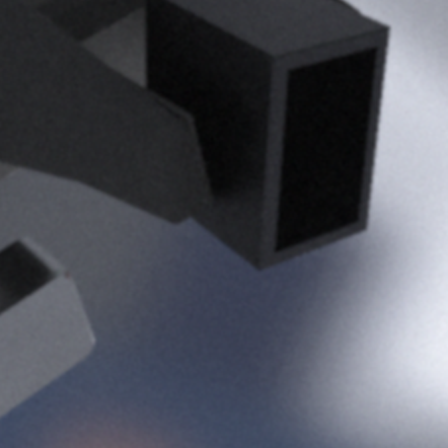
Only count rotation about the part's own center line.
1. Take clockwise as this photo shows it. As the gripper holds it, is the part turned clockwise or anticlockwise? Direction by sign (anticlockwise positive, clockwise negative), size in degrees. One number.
-17

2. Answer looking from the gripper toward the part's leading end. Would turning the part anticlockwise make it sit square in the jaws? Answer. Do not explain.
no

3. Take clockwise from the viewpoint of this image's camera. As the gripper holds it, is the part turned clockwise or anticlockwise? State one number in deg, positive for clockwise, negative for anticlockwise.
+17

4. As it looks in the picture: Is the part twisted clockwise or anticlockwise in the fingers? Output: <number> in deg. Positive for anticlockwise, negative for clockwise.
-17
